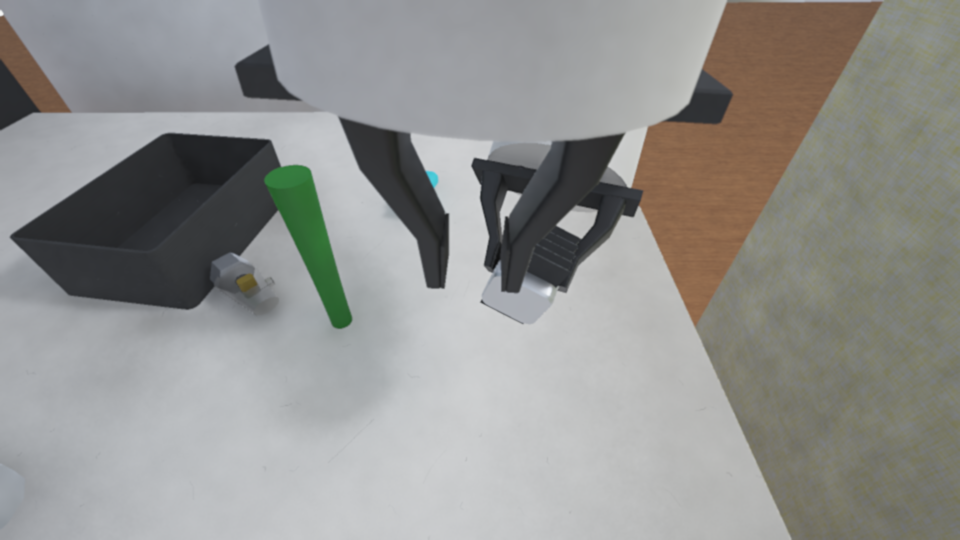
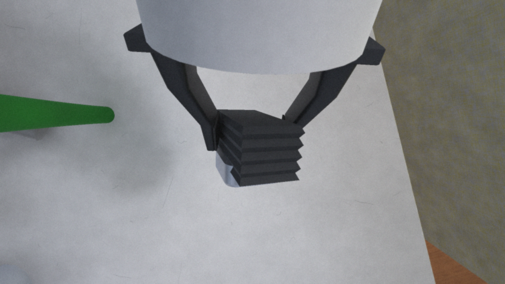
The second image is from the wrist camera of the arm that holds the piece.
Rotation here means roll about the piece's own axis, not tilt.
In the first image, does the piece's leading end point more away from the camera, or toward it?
Toward

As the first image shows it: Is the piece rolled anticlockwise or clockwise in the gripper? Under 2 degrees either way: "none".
Clockwise

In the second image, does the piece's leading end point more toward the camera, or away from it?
Away

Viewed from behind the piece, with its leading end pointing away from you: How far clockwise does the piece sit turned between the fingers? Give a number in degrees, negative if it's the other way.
-20

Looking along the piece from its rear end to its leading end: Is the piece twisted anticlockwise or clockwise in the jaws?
Anticlockwise

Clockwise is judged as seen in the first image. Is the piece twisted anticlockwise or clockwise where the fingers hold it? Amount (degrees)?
20 degrees clockwise
